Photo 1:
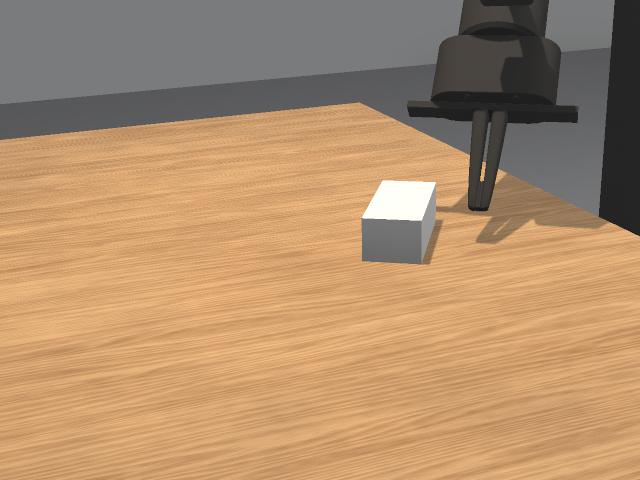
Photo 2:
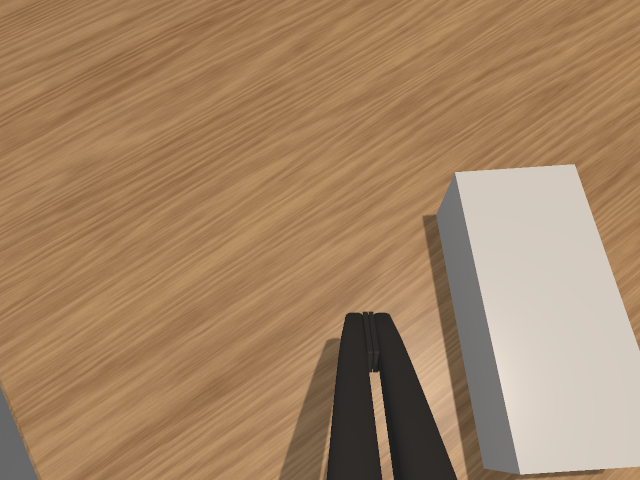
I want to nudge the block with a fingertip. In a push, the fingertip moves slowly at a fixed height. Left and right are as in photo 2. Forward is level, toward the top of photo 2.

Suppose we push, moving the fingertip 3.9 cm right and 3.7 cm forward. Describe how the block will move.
It slides, and turns clockwise by about 20° (seen from above).
